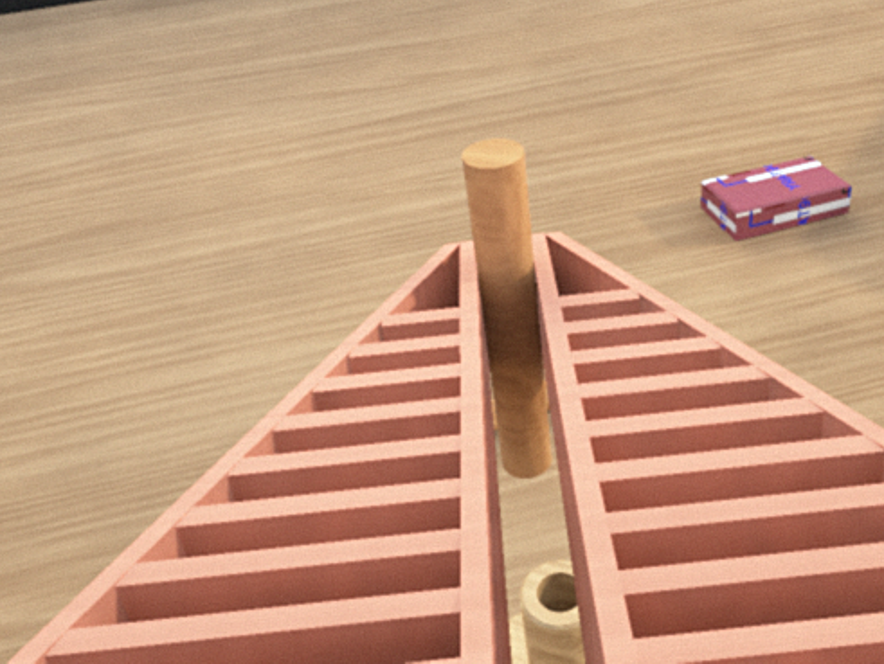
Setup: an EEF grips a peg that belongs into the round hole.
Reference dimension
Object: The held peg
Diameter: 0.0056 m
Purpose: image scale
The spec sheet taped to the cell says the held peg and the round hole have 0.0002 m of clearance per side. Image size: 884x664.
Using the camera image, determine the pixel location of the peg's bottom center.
(526, 459)
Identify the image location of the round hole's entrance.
(560, 592)
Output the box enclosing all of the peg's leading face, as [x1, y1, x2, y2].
[501, 441, 551, 478]
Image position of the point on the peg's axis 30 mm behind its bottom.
(502, 238)
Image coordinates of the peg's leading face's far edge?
(525, 441)
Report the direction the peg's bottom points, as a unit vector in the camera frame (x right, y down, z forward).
[0.09, 0.84, 0.54]
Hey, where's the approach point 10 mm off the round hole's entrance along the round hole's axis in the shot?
(555, 537)
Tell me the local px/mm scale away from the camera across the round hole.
6.7
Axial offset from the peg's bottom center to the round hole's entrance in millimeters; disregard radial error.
23.4 mm
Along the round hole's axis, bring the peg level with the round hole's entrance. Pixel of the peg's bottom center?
(541, 595)
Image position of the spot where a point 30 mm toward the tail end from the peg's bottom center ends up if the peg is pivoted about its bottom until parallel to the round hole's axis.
(502, 233)
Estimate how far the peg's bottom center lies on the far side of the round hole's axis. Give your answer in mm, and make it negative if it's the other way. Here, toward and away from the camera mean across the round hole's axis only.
-0.2
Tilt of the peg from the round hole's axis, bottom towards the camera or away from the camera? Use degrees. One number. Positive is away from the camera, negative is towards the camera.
+2
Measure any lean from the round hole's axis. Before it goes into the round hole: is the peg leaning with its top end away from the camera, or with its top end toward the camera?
toward
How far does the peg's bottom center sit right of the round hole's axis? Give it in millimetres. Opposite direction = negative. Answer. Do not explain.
-2.4
